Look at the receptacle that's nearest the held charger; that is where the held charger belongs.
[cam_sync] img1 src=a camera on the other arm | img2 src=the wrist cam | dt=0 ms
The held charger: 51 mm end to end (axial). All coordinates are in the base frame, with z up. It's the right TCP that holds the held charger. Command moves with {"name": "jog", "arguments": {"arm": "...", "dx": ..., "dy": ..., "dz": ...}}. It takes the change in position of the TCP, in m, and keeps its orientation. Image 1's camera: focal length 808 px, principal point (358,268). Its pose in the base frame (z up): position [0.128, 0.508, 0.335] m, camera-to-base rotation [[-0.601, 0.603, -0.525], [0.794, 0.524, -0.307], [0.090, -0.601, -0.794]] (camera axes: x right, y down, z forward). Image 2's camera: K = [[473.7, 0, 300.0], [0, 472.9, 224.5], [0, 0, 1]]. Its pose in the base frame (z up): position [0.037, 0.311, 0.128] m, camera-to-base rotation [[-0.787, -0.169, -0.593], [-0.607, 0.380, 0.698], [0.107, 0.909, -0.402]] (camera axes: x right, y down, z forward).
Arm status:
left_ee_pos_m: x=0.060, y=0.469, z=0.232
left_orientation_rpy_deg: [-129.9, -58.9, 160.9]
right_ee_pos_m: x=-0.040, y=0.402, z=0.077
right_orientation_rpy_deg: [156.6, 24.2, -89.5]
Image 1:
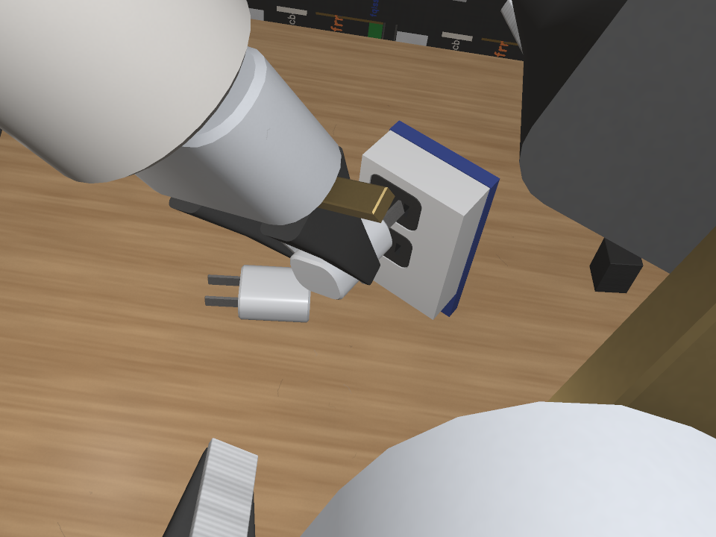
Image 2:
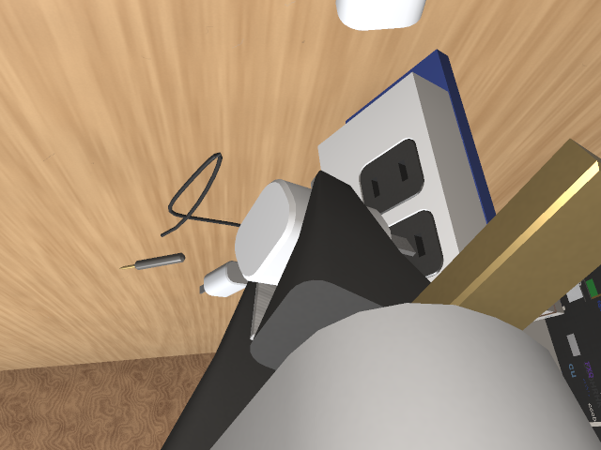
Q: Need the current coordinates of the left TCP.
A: x=0.060, y=0.469, z=0.232
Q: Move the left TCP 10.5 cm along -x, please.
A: {"name": "jog", "arguments": {"arm": "left", "dx": -0.105, "dy": 0.000, "dz": 0.000}}
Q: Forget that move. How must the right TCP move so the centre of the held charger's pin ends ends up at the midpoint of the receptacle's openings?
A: {"name": "jog", "arguments": {"arm": "right", "dx": -0.004, "dy": 0.000, "dz": -0.004}}
